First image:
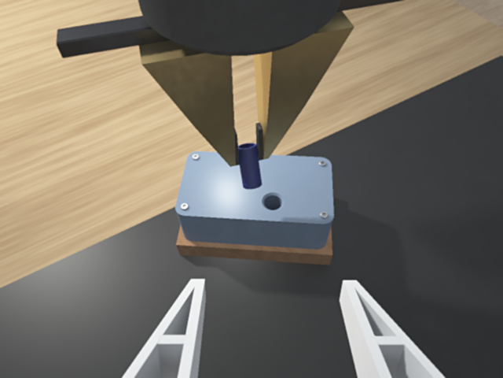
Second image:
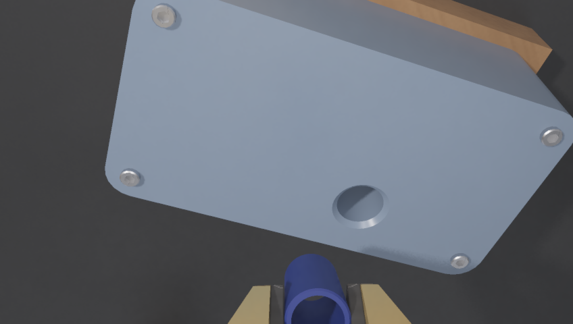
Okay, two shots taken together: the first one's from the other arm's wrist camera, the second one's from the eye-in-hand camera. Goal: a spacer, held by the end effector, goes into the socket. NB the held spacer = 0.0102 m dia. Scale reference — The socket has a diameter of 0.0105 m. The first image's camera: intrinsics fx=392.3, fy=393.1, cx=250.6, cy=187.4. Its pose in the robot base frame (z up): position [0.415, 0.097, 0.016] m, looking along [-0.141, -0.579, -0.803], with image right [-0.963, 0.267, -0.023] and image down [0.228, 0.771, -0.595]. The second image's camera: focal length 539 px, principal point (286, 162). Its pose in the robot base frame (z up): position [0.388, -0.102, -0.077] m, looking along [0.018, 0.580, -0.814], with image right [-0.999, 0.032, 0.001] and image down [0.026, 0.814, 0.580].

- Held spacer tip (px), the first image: (252, 185)
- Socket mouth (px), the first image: (272, 201)
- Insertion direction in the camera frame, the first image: [0.02, 0.60, 0.80]
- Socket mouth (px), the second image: (360, 207)
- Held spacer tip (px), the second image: (310, 279)
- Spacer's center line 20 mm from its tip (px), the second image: (317, 317)
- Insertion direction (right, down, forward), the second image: [0.00, -0.58, 0.81]
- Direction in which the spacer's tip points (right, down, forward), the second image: [0.00, -0.07, 1.00]
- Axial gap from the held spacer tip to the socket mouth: 20 mm
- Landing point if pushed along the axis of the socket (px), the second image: (307, 210)
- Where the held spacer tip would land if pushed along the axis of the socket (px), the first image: (253, 207)
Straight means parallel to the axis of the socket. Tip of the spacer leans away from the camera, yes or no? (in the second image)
Yes
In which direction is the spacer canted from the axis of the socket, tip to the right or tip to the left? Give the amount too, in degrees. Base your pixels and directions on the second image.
Left, 4°
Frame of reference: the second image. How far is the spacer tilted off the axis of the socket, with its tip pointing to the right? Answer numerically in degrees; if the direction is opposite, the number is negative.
-4
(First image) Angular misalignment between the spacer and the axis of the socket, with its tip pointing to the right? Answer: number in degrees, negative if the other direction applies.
7
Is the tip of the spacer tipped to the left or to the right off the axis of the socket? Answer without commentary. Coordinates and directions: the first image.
Right
